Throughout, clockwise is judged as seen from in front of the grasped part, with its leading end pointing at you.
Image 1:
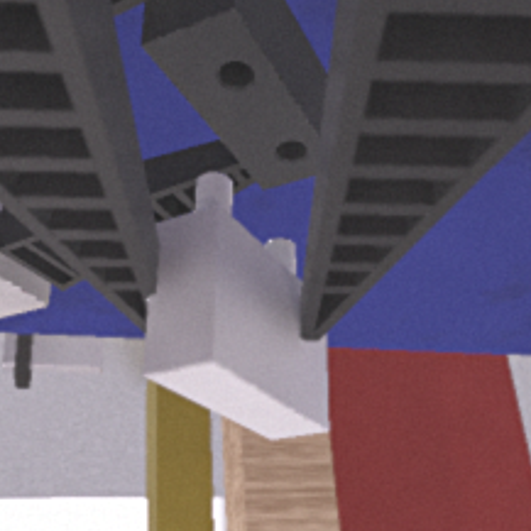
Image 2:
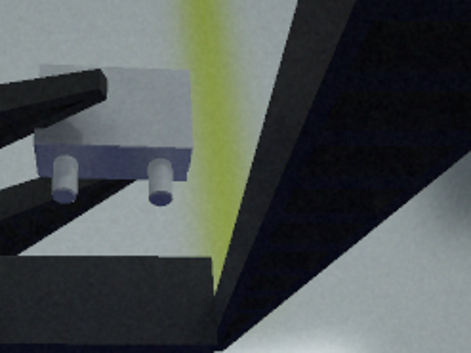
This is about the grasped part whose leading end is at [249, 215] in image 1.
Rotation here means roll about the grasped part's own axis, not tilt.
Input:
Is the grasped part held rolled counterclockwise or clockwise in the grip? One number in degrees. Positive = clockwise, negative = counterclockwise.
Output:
+30
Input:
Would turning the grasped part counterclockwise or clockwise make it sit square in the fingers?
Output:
counterclockwise
